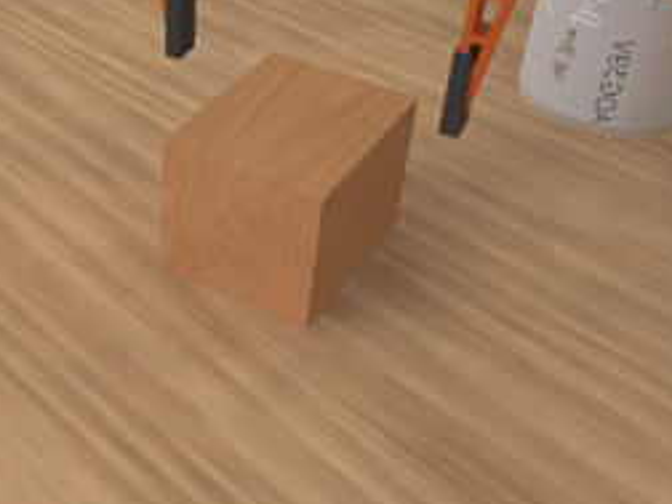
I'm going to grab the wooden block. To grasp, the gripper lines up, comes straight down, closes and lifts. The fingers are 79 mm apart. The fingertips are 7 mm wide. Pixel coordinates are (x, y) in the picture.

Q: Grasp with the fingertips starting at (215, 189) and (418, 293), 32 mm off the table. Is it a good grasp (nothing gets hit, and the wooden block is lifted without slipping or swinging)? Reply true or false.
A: false
